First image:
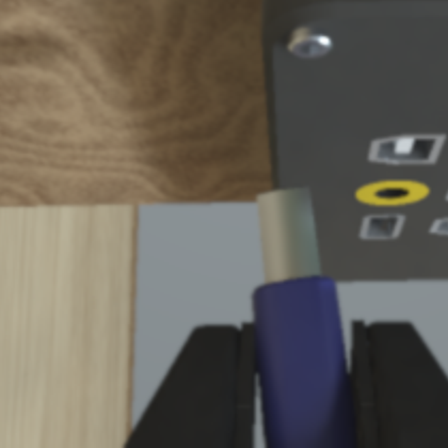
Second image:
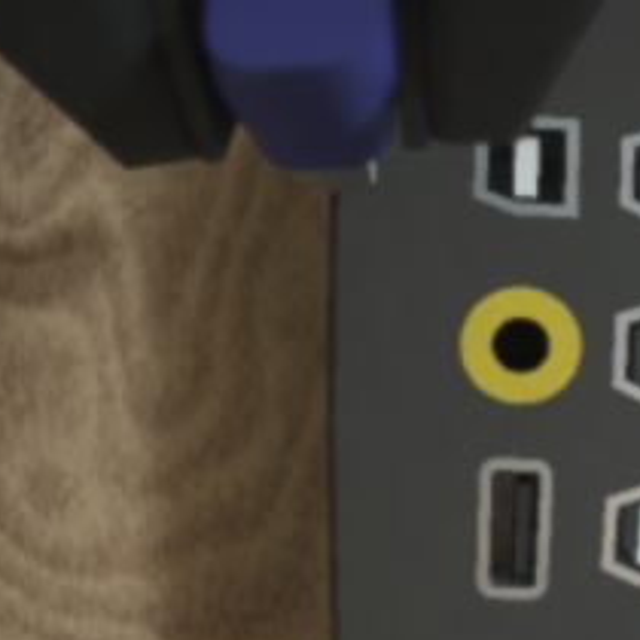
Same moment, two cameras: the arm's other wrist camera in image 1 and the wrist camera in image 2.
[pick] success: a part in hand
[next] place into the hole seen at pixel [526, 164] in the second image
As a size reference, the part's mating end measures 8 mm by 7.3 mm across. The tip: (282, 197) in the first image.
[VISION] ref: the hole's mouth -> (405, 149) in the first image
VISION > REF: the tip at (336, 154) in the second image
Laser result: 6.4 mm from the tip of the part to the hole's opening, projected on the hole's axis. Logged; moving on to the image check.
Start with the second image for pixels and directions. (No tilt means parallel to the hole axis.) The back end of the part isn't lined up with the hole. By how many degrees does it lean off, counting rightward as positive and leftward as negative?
+6°
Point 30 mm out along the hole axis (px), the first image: (429, 385)

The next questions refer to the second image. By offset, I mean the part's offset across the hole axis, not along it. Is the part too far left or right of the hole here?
left

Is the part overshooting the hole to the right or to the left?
left

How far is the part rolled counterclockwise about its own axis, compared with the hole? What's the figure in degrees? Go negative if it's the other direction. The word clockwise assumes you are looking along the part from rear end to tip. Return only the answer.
0

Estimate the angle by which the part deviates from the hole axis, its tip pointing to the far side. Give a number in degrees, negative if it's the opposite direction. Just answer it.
1
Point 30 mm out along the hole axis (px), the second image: (547, 54)
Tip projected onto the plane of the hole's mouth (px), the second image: (347, 170)
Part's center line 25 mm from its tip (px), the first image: (306, 400)
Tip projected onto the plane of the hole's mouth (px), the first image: (282, 153)
